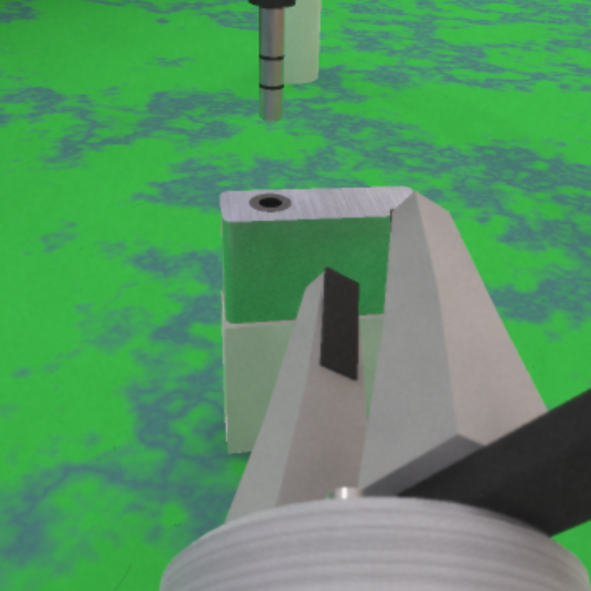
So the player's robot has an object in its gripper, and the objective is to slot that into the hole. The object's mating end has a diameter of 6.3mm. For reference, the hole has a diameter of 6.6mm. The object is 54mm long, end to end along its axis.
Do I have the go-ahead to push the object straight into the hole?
Yes. It's lined up and straight, so guide it straight in.
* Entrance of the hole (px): (270,202)
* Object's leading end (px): (271,119)
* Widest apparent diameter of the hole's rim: 23 px
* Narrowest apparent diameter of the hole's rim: 10 px
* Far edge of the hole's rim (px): (270,197)
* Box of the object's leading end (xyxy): [262, 116, 279, 122]
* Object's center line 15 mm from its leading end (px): (271,63)
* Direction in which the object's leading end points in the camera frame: [-0.07, 0.86, 0.50]
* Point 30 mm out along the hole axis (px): (271,99)
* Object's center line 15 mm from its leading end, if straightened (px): (271,63)
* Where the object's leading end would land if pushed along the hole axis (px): (270,202)
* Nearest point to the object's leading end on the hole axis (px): (271,119)
